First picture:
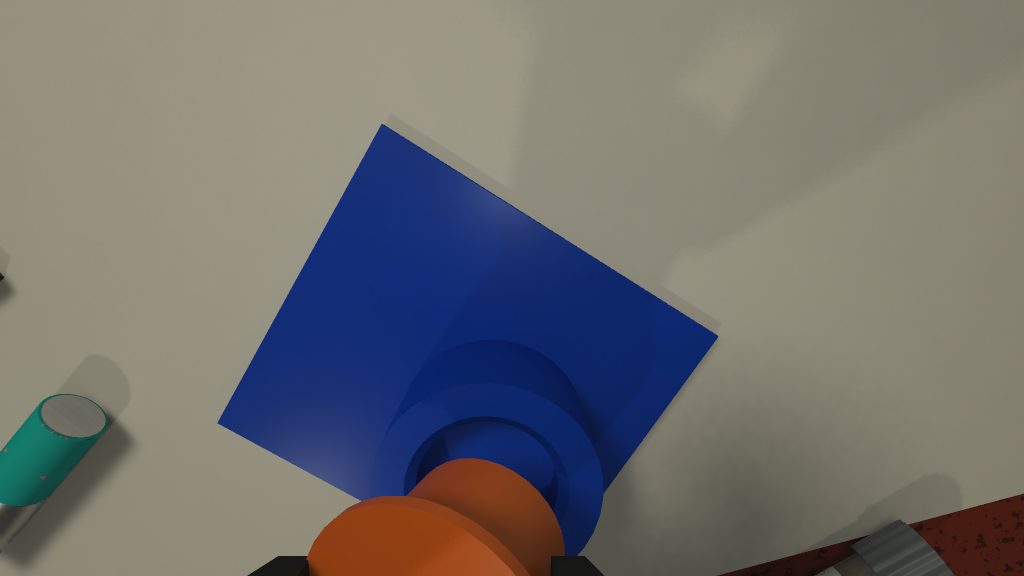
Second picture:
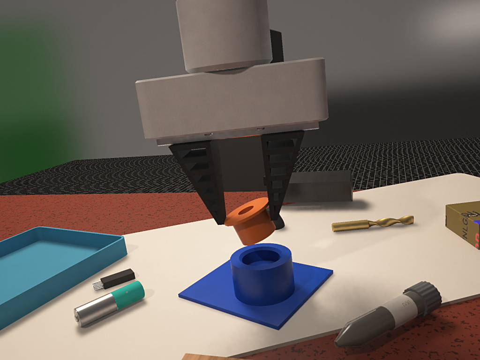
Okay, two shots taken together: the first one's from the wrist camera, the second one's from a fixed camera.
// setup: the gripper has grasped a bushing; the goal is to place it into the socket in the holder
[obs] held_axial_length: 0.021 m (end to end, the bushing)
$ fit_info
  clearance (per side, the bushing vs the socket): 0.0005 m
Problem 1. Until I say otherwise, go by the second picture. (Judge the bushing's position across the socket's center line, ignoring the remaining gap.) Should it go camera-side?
Yes.
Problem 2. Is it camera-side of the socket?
No.
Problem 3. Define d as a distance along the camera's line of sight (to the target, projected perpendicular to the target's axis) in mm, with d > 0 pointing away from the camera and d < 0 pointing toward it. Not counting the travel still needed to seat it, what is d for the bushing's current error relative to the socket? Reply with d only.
2.1
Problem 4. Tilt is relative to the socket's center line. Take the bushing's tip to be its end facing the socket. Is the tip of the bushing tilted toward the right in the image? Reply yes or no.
yes
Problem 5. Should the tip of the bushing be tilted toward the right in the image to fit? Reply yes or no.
no
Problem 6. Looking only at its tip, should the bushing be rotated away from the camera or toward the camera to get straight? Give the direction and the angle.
Away from the camera, 2°
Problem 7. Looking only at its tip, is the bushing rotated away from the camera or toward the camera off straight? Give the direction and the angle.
Toward the camera, 2°
